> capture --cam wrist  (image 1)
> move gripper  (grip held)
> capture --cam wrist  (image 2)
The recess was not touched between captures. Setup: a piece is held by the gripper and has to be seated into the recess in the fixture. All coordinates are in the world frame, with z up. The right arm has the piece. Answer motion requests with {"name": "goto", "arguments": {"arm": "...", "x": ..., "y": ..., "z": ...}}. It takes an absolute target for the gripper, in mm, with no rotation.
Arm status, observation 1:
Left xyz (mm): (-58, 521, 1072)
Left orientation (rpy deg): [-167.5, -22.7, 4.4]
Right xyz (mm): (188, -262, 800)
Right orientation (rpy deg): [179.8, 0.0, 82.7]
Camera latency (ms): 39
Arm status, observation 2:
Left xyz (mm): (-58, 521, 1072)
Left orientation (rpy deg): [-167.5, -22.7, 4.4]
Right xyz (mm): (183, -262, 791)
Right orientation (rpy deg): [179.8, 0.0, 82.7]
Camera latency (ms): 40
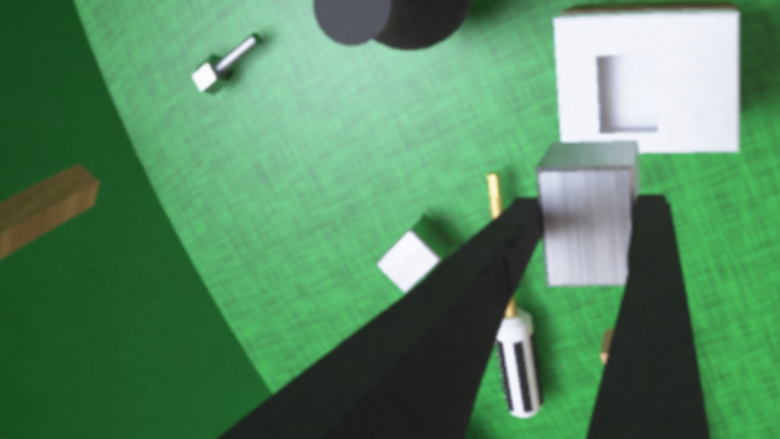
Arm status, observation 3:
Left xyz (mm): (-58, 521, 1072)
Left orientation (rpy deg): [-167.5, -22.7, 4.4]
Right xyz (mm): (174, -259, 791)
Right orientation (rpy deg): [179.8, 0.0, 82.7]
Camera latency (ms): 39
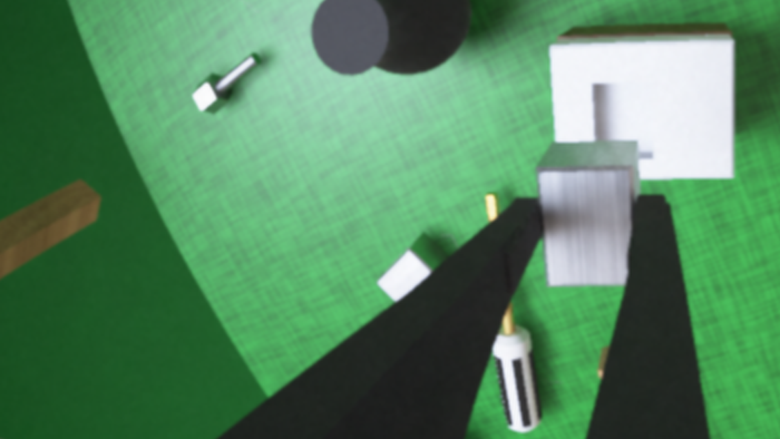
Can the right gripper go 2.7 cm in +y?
{"name": "goto", "arguments": {"arm": "right", "x": 174, "y": -232, "z": 791}}
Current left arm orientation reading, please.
[-167.5, -22.7, 4.4]
